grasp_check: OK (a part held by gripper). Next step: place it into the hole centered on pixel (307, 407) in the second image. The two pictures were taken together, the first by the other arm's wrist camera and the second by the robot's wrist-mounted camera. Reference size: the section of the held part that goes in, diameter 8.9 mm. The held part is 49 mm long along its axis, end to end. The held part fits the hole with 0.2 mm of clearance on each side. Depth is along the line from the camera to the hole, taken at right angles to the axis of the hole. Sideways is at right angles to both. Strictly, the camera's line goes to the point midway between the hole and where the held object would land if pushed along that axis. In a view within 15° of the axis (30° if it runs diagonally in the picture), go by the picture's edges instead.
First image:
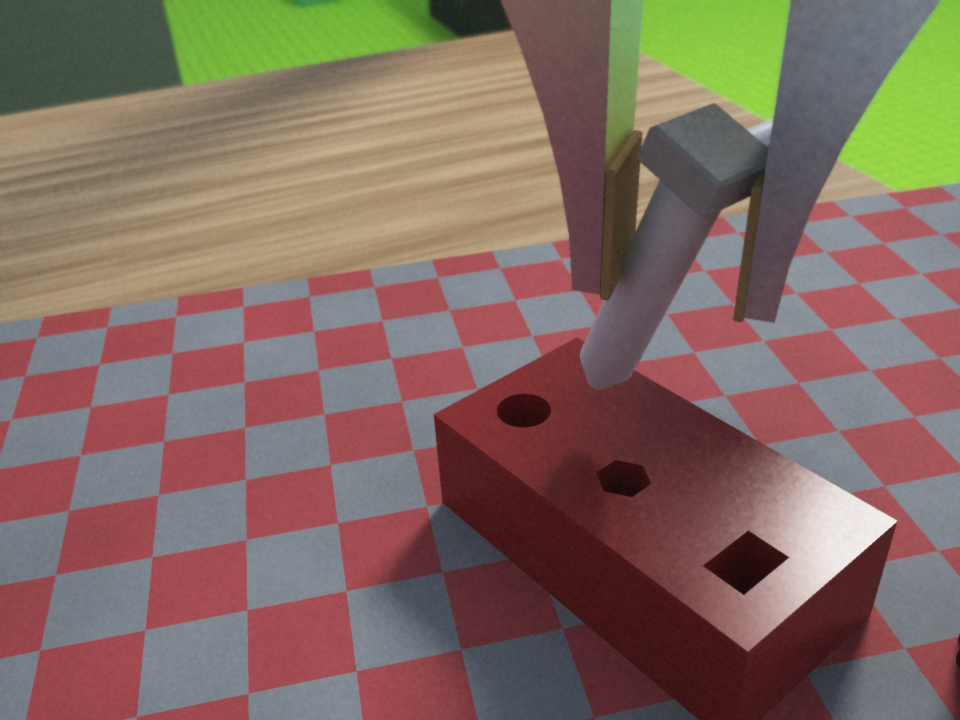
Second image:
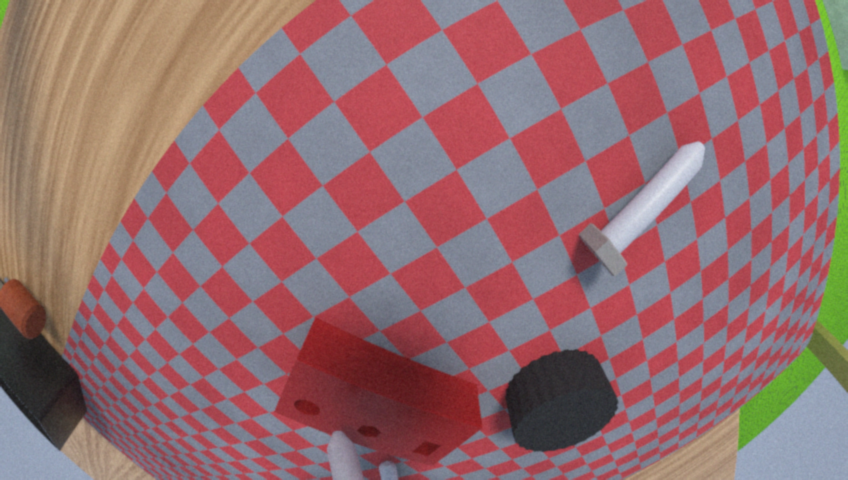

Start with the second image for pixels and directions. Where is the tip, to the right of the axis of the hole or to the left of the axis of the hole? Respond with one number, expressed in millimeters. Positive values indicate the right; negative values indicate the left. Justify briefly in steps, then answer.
Tip at (337, 433), hole at (307, 407)
Gap along the axis ≈ 8.9 mm
Pushed straight in, it lands at (342, 411)
Its miss has a component of 35.3 px to the right
Scale that way ≈ 2.98 px/mm
Offset = 35.3 / 2.98 = 11.8 mm
Answer: 11.8
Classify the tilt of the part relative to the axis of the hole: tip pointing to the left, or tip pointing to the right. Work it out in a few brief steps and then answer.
Tip at (337, 433)
10 mm back along its center line: (344, 461)
If it were straight, that would be at (331, 459)
The difference has a component of 12.4 px to the right
At about 3.36 px/mm, that's 12.4 / 3.36 = 3.7 mm
Its tail end leans asin(3.7 / 10) = 22° that way, so its tip points to the left
Answer: left
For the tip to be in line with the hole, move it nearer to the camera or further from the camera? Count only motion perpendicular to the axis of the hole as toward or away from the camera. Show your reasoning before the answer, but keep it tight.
The second image: tip at (337, 433), hole at (307, 407)
The first image: tip at (597, 381), hole at (523, 410)
Let g be the gap along the axis, d the offset away from the second image's camera, and s the offset to the right in the second image
s ≈ 11.9 mm
In the second image it looks 4.7 mm out along the axis: 0.84 g + 0.54 d - 0.03 s = 4.7
In the first image it looks 4.4 mm out along the axis: 0.79 g - 0.47 d - 0.4 s = 4.4
Solving: g = 8.9 mm, d = -4.5 mm
Answer: further
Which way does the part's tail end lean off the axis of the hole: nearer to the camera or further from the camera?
further
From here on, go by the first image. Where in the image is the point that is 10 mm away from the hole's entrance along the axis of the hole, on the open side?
(522, 362)
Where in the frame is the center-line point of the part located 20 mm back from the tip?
(638, 299)
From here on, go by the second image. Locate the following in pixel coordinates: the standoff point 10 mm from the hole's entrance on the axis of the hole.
(299, 431)
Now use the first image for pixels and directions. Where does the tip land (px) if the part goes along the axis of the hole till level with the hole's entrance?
(595, 423)
